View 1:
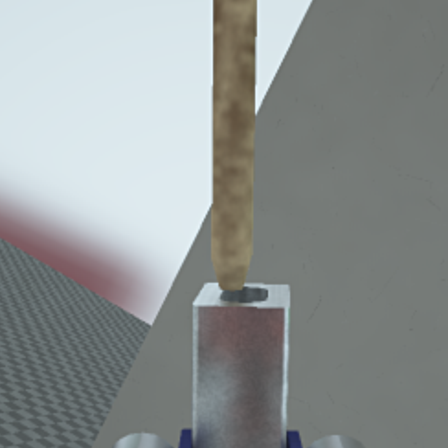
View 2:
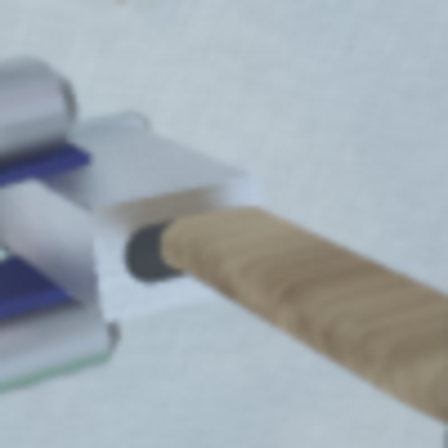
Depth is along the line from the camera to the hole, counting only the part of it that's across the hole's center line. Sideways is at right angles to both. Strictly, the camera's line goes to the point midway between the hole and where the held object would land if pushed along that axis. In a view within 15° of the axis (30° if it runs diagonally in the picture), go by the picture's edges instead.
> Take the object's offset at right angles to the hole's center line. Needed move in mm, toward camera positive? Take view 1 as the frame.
1.9 mm
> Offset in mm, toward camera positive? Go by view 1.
-1.9 mm
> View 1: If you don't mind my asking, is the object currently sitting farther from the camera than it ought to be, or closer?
farther
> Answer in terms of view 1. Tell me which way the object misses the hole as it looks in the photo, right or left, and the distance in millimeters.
Left, 1.6 millimeters
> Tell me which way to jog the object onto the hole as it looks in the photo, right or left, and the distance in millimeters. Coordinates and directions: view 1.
Right, 1.6 millimeters
